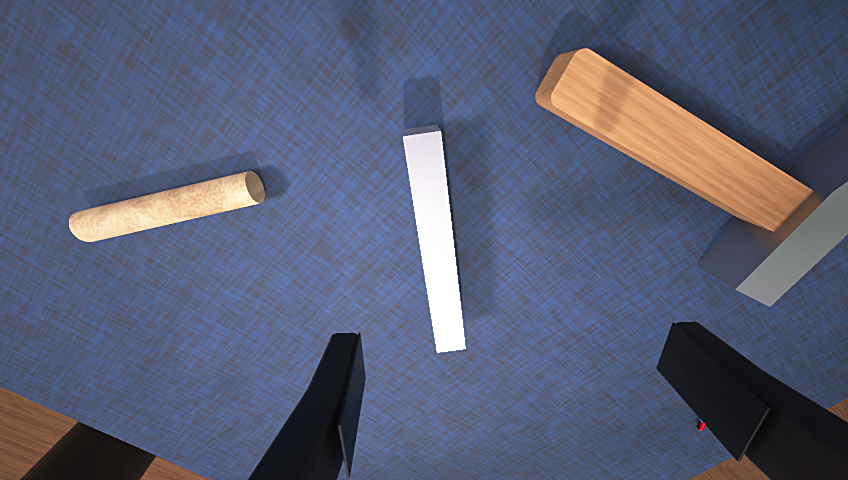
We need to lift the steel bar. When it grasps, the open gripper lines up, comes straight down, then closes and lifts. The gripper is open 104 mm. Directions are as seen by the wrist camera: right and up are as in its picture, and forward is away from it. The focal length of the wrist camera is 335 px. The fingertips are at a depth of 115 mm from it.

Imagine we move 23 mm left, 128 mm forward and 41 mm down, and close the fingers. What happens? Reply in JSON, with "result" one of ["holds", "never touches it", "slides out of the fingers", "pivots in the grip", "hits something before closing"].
{"result": "never touches it"}

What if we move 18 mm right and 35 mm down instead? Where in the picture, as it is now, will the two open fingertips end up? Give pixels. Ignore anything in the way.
(415, 459) and (714, 447)

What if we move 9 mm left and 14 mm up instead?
(338, 315) and (638, 306)
